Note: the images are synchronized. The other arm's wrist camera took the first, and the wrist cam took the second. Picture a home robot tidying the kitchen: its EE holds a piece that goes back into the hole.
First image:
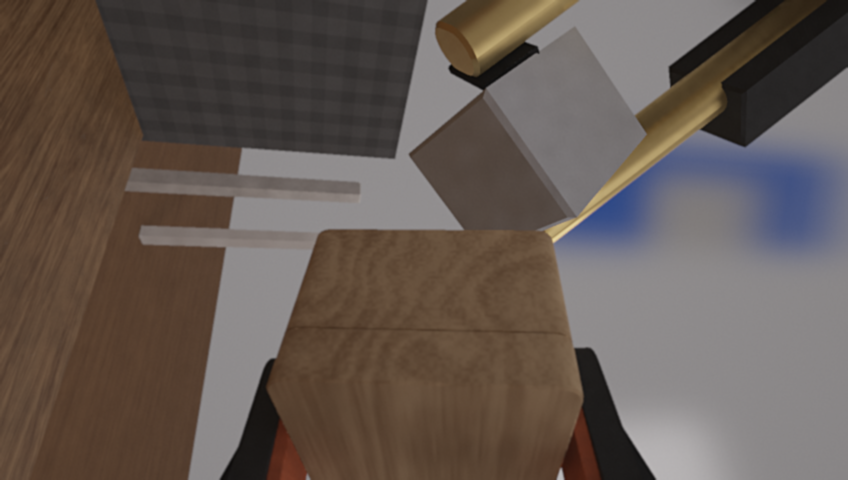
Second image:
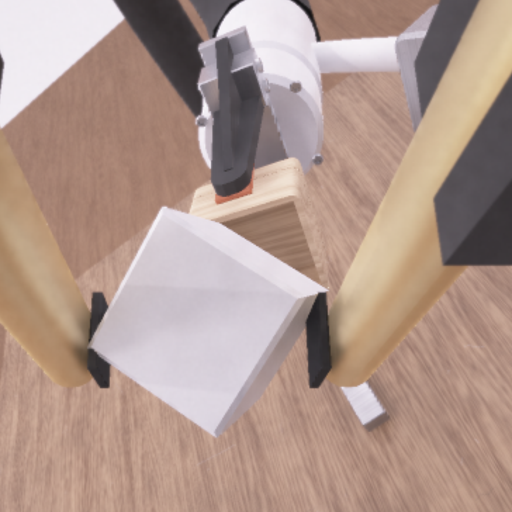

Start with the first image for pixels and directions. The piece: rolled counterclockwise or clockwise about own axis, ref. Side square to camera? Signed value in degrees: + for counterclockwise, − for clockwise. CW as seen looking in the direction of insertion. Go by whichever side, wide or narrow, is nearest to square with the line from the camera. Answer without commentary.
7.9

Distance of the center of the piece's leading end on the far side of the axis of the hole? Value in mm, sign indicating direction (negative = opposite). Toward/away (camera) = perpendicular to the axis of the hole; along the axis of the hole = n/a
-0.4

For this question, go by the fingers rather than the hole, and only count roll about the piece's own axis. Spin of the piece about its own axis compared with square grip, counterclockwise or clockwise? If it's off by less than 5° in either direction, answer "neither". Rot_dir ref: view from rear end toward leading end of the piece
clockwise

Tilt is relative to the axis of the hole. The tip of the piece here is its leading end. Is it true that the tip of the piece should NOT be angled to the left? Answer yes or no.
yes

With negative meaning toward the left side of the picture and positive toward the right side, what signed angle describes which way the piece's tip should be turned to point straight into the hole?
+34.6°
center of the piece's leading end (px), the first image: (481, 184)
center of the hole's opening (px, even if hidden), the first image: (435, 308)
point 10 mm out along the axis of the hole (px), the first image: (438, 270)
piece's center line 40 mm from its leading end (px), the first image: (558, 116)
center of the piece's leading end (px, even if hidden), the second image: (241, 311)
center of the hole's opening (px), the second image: (257, 262)
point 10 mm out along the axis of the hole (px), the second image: (256, 279)
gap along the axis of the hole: 38.8 mm
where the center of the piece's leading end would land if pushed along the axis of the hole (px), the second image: (249, 238)
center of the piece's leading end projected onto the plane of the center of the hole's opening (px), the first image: (486, 307)
